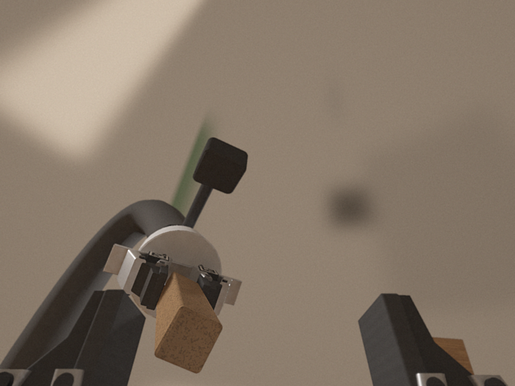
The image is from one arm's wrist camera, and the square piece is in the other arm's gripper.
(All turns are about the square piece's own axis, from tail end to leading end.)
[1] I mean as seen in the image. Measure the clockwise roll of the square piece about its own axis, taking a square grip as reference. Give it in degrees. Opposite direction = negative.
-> 11
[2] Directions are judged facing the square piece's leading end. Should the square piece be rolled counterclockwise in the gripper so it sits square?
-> Yes
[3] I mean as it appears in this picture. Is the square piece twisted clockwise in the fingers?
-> Yes
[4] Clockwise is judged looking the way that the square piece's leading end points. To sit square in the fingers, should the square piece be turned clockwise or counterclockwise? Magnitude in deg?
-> 11 degrees clockwise
